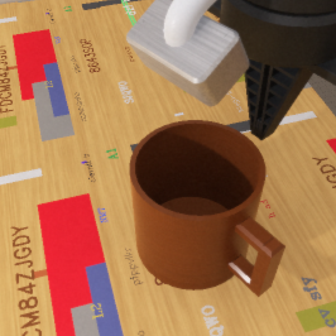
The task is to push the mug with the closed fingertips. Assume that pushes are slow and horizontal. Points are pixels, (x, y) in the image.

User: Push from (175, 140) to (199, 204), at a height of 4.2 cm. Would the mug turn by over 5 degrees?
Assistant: No
